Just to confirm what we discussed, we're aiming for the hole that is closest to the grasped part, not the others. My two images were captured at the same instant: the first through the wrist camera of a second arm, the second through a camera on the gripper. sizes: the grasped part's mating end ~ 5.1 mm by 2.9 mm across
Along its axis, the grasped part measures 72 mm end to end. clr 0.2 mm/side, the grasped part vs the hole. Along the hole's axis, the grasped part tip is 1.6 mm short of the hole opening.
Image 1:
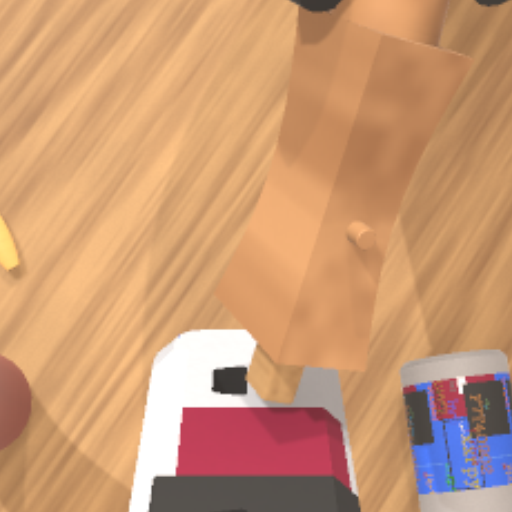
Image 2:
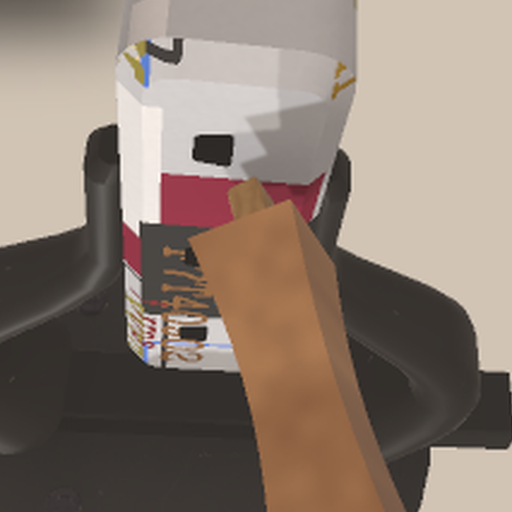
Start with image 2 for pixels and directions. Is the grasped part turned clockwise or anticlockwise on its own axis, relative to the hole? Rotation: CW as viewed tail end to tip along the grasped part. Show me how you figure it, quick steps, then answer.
Across its tip, its midline runs from x=233, y=200 to x=265, y=188
Matched to the hole, that would run from x=232, y=197 to x=265, y=191
So it's rolled about 23° anticlockwise
So: anticlockwise
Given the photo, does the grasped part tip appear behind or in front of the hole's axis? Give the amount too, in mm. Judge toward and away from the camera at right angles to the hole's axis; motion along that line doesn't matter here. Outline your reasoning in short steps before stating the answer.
Image 2: tip at x=249, y=194, hole at x=213, y=149
Image 1: tip at x=267, y=390, hole at x=229, y=380
Let g be the gap along the axis, d the offset away from image 2's camera, and s the offset to the right in image 2
s ≈ 3.2 mm
In image 2 it looks 3.6 mm out along the axis: 0.88 g + 0.48 d - 0.01 s = 3.6
In image 1 it looks -0.9 mm out along the axis: 0.87 g - 0.5 d + 0.01 s = -0.9
Solving: g = 1.6 mm, d = 4.6 mm
So: behind, 4.6 mm
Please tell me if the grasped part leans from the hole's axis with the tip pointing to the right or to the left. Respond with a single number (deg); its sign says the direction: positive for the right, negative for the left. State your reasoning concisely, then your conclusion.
Tip at x=249, y=194
20 mm back along its center line: x=311, y=409
If it were straight, that would be at x=236, y=424
The difference has a component of 72.5 px to the right
At about 12.97 px/mm, that's 72.5 / 12.97 = 5.6 mm
Its tail end leans asin(5.6 / 20) = 16° that way, so its tip points to the left
So: -16
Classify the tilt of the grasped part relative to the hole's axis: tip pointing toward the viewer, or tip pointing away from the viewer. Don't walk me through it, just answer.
away
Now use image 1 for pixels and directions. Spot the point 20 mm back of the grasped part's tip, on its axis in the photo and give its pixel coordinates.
x=335, y=177
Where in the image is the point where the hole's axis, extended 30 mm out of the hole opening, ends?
x=227, y=59
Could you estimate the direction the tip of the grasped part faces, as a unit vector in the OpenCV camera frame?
[-0.28, 0.91, 0.31]
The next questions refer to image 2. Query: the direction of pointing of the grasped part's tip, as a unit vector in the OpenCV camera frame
[-0.30, -0.83, 0.46]
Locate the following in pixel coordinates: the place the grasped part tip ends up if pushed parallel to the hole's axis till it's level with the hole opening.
x=250, y=178
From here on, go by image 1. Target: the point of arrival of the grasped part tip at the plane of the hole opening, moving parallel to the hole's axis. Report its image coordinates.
x=267, y=405
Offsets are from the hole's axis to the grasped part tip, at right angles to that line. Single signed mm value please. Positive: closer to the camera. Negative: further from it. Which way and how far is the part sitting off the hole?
4.4
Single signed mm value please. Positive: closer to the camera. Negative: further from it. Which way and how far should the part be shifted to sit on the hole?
-4.4
